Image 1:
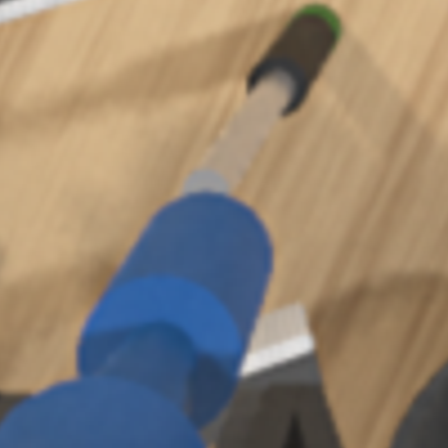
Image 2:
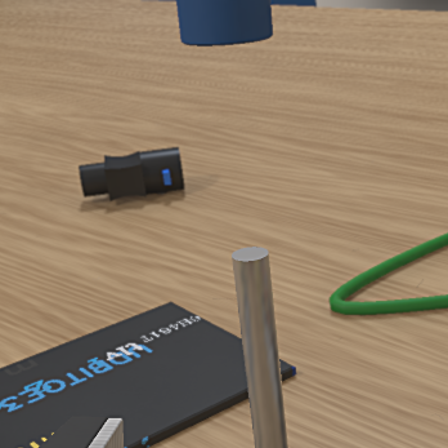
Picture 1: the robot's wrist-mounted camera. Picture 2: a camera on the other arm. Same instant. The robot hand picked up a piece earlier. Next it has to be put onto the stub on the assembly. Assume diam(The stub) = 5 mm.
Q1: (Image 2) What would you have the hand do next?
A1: Shift the piece 5.6 mm to the near side. Then slide it straight on.
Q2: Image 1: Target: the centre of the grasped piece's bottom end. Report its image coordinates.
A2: (205, 258)
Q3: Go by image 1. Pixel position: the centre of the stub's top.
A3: (205, 192)
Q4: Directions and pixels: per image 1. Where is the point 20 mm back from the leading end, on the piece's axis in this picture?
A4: (162, 351)
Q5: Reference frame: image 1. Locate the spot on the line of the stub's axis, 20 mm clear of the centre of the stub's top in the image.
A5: (163, 255)
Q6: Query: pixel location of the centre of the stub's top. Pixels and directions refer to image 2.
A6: (250, 253)
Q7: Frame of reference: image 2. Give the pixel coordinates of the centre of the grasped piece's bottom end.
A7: (227, 39)
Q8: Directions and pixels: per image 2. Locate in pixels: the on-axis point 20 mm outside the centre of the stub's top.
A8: (233, 106)
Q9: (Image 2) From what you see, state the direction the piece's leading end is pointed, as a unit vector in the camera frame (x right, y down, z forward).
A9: [0.06, 0.91, 0.41]
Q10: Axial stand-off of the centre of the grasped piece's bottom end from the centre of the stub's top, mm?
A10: 27.2 mm
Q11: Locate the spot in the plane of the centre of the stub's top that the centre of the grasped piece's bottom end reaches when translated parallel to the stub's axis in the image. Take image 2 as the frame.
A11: (249, 238)
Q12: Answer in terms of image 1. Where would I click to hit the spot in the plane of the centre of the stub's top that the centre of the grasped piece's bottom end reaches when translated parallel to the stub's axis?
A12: (255, 173)
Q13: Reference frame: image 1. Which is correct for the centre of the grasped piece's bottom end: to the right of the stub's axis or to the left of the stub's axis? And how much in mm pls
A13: 5.2 mm right
